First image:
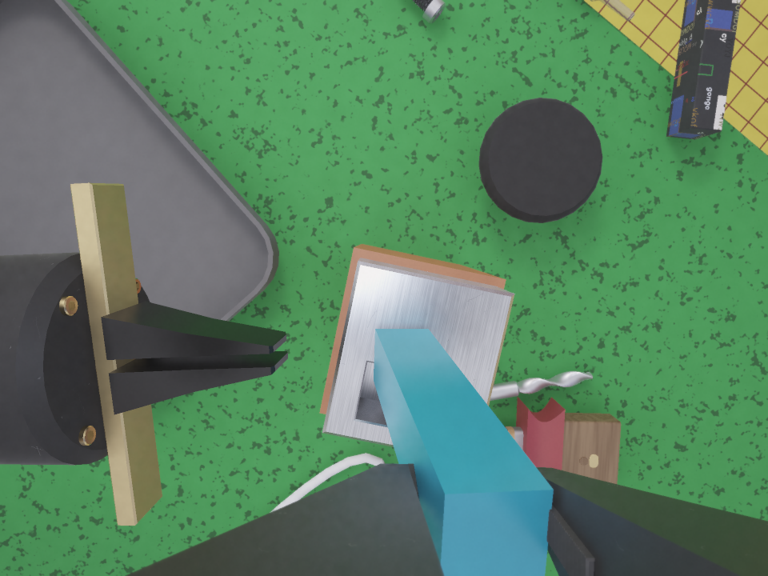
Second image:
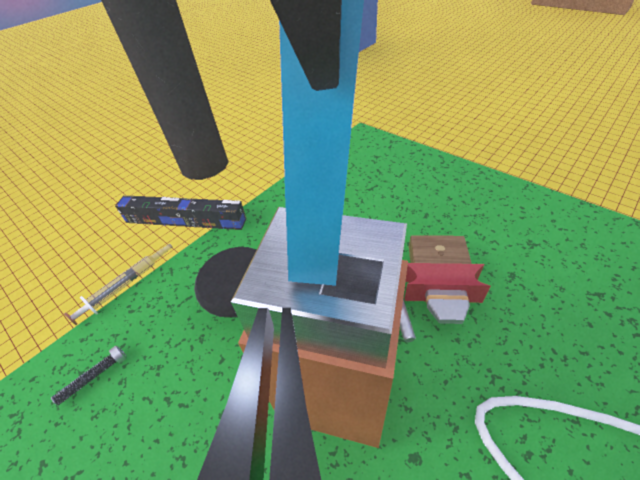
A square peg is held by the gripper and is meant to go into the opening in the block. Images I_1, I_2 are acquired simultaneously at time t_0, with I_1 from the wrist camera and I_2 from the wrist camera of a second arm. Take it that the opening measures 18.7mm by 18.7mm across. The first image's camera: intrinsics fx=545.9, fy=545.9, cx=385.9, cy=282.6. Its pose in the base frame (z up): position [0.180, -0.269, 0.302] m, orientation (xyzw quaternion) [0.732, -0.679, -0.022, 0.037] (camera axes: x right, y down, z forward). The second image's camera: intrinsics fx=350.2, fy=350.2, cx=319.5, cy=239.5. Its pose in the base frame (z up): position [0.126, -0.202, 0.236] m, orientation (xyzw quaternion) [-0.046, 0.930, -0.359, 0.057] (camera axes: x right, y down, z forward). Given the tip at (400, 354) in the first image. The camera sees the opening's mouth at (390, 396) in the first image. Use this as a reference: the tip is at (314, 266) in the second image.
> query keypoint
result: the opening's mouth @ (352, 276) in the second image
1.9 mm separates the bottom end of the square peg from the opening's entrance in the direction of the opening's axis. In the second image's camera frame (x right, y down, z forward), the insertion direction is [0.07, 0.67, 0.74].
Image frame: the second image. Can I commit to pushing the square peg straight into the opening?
No. Swing the square peg's tail end 6° left and 6° to the near side, pivoting on its tip. Turn it 10° clockwise, as seen from its tail end. Move the square peg 14 mm right and 4 mm to the near side. Then guide it straight in.
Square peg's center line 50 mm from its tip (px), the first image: (436, 425)
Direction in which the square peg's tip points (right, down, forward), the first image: [-0.13, -0.19, 0.97]
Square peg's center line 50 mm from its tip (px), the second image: (318, 135)
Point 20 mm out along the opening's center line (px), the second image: (352, 238)
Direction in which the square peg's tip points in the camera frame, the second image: [-0.04, 0.75, 0.66]
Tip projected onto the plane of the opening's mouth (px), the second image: (314, 269)
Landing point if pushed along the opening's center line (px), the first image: (400, 353)
